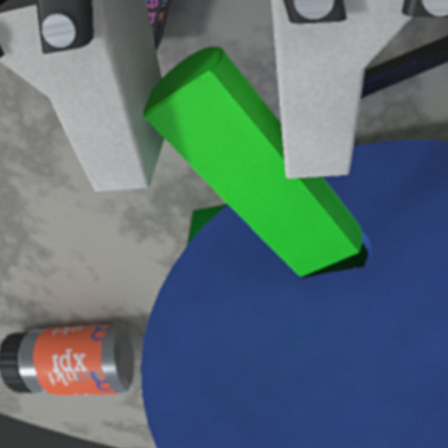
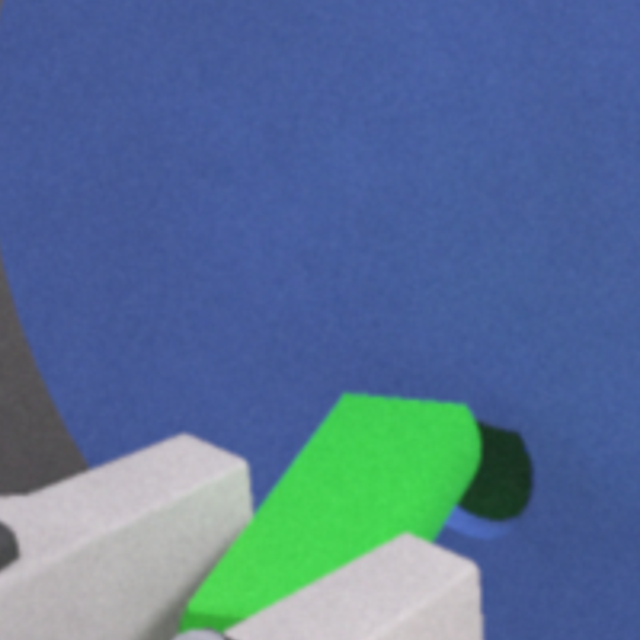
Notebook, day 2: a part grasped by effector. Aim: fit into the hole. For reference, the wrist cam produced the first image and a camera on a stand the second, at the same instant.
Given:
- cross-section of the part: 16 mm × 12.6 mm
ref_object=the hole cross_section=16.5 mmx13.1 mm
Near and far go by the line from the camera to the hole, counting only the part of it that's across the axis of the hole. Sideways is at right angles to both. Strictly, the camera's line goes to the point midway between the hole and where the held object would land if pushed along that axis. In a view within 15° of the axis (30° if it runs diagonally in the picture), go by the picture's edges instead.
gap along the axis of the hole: 10 mm
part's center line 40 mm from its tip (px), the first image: (205, 108)
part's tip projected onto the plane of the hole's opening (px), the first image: (335, 277)
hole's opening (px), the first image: (331, 253)
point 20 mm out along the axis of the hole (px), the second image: (354, 539)
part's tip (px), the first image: (328, 248)
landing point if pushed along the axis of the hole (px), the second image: (460, 401)
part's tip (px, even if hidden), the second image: (407, 436)

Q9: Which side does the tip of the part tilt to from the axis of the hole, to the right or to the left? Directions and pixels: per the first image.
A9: right

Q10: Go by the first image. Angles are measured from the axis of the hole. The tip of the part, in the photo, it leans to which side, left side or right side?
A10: right
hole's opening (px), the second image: (465, 461)

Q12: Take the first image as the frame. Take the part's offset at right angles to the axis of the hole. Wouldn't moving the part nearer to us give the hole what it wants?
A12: No
